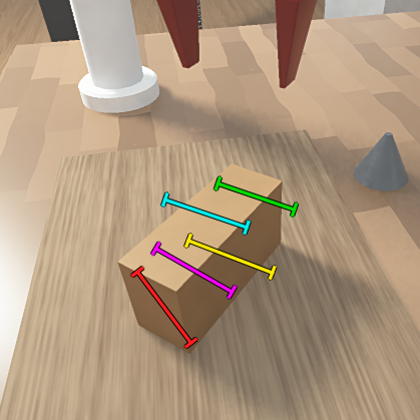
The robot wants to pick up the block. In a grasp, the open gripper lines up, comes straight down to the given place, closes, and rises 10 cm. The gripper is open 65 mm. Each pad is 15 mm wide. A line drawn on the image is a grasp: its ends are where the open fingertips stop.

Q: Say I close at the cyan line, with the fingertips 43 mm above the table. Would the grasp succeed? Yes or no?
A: No
